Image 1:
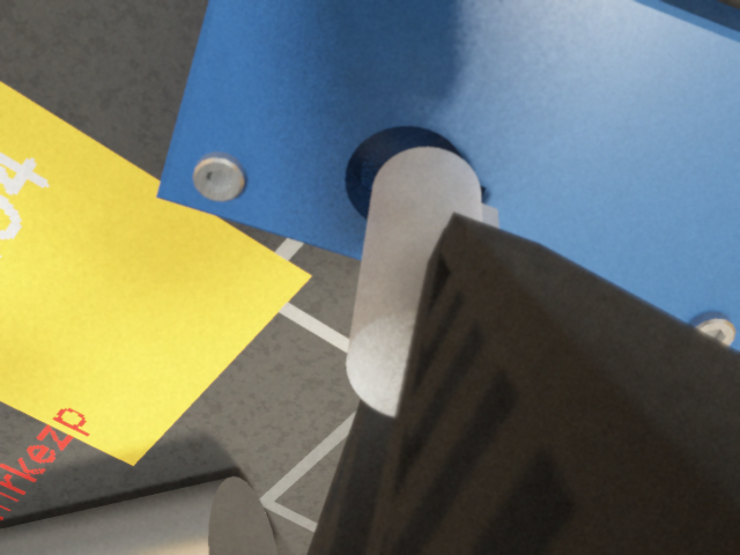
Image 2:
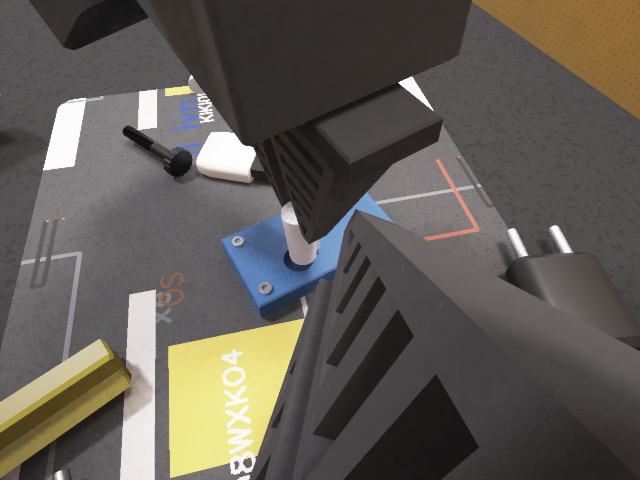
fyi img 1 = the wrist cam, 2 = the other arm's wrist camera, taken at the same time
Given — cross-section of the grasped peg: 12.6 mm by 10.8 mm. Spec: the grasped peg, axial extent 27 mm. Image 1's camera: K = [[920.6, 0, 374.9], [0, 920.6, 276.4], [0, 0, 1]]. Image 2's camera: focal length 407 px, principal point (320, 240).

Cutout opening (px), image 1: (405, 181)
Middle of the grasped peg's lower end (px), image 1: (426, 196)
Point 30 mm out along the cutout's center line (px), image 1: (413, 385)
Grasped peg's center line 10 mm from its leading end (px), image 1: (423, 250)
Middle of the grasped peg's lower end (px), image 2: (303, 253)
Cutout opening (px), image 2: (298, 258)
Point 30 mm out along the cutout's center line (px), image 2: (296, 210)
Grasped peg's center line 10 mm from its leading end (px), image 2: (300, 239)
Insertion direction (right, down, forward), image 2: [-0.01, 0.59, 0.81]
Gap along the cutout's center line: 2 mm
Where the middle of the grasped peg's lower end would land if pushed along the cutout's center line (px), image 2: (303, 256)
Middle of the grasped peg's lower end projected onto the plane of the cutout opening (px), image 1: (425, 186)

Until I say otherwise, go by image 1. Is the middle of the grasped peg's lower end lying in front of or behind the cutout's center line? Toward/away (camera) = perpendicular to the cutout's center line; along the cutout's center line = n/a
Behind

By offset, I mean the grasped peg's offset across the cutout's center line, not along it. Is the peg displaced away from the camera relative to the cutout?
Yes

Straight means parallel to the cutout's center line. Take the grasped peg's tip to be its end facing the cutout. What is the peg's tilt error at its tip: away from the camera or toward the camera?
The tip is off by 2.4° away from the camera.

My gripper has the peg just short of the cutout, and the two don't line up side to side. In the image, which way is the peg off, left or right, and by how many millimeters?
Right, 2 mm

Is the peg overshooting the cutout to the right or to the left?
right

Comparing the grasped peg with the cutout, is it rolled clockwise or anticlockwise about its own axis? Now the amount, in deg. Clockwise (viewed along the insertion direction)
0.0 degrees
